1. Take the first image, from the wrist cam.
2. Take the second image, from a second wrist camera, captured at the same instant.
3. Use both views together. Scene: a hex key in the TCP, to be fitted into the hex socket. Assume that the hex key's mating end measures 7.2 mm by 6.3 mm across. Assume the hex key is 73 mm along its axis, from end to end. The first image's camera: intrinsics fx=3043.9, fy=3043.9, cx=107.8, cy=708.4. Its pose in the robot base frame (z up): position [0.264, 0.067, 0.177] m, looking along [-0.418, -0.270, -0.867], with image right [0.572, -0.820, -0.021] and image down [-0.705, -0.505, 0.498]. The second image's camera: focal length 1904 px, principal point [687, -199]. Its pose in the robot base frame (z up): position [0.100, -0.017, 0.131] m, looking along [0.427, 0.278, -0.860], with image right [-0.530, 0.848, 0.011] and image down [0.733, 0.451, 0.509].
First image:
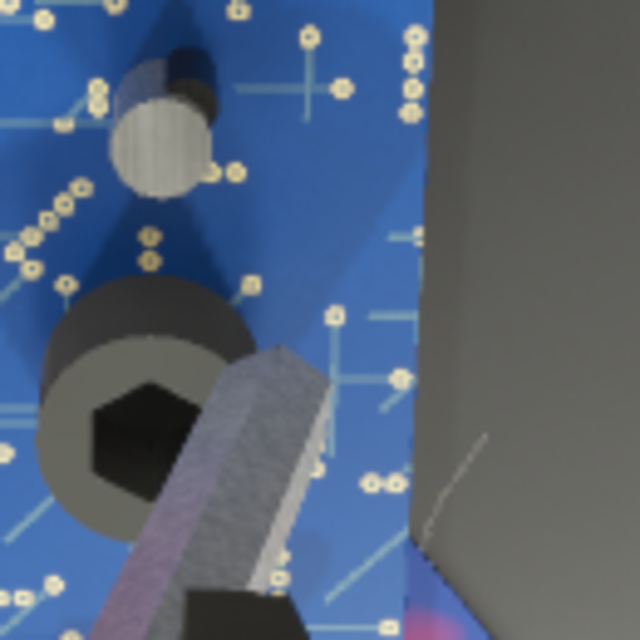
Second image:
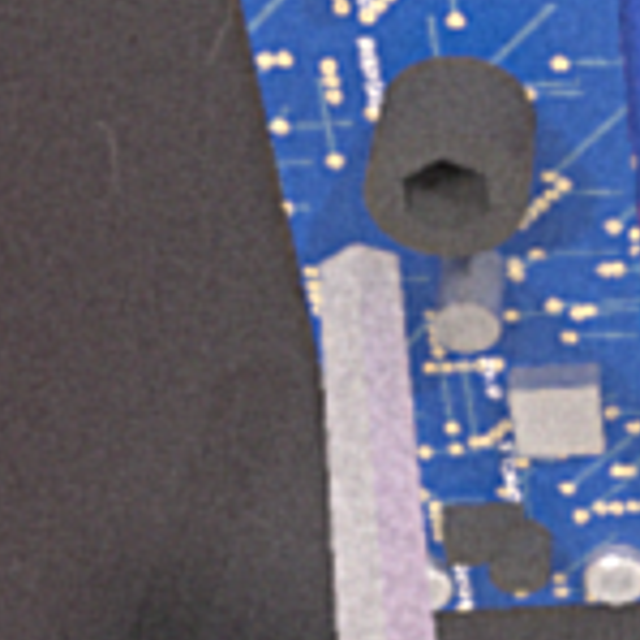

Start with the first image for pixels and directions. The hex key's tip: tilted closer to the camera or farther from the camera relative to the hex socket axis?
Farther
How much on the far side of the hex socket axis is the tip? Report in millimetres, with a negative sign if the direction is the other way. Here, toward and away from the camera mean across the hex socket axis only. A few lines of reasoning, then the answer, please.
The first image: tip at [277, 399], hex socket at [150, 442]
The second image: tip at [359, 272], hex socket at [446, 195]
Let g be the gap along the axis, d the offset away from the first image's camera, and s the offset to the right in the first image
s ≈ 7.5 mm
In the first image it looks -2.6 mm out along the axis: 0.42 g + 0.91 d - 0.04 s = -2.6
In the second image it looks 6.9 mm out along the axis: 0.68 g - 0.71 d + 0.19 s = 6.9
Solving: g = 3.7 mm, d = -4.2 mm
Answer: -4.2
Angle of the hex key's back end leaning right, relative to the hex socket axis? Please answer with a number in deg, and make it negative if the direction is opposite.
-10
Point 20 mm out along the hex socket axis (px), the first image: [146, 599]
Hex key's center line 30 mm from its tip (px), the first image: [181, 612]
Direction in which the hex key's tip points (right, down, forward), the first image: [0.20, -0.44, 0.88]
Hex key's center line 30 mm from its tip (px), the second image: [384, 596]
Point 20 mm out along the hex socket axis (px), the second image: [419, 383]
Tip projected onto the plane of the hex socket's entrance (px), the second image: [365, 240]
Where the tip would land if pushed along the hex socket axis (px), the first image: [275, 374]
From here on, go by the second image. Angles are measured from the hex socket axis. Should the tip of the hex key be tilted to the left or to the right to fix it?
The tip should be tilted to the right.
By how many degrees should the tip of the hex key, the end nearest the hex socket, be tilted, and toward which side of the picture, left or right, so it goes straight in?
11° to the right
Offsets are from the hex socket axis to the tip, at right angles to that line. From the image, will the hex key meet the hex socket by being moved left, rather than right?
No
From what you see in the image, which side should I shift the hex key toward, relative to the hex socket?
The right
